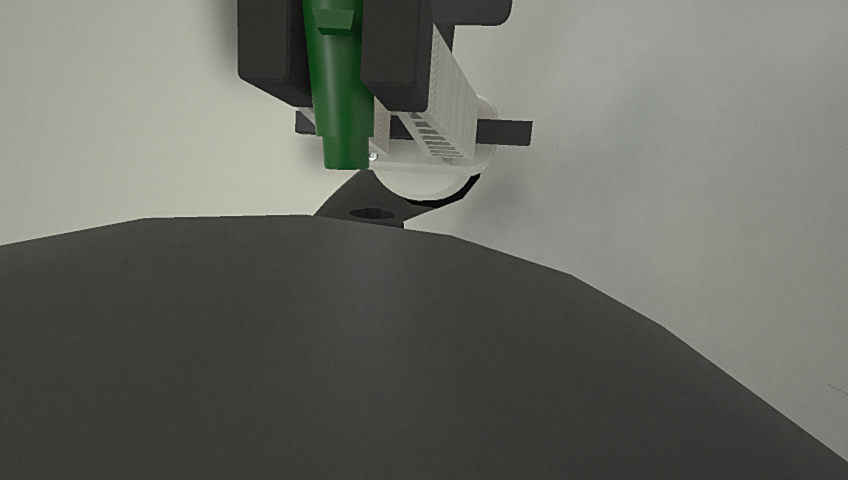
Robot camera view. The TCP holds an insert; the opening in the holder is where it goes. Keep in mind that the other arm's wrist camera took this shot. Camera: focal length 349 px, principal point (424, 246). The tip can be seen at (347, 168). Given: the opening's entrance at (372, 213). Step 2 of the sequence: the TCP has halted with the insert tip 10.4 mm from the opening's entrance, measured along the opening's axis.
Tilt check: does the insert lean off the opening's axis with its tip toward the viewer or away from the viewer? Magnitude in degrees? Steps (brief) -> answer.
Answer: If it were straight, the insert would be seen about 85° from end-on
It's seen about 86° from end-on
Its back end leans 86 - 85 = 1° away from the viewer, so its tip points toward the viewer
Final answer: toward, 1 degree
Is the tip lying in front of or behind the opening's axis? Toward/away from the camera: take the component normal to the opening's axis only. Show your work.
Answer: Tip at (347, 168), opening at (372, 213)
Gap along the axis ≈ 10.4 mm
Pushed straight in, it lands at (346, 215)
Its miss has a component of 3.2 px toward the viewer
Scale that way ≈ 0.94 px/mm
Offset = 3.2 / 0.94 = 3.4 mm
Final answer: in front
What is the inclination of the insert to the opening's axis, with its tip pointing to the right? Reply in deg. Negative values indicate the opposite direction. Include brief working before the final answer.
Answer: Tip at (347, 168)
20 mm back along its center line: (342, 64)
If it were straight, that would be at (349, 64)
The difference has a component of 7.2 px to the left
At about 5.24 px/mm, that's 7.2 / 5.24 = 1.4 mm
Its back end leans asin(1.4 / 20) = 4° that way, so its tip points to the right
Final answer: 4
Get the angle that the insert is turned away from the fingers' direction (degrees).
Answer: 99 degrees
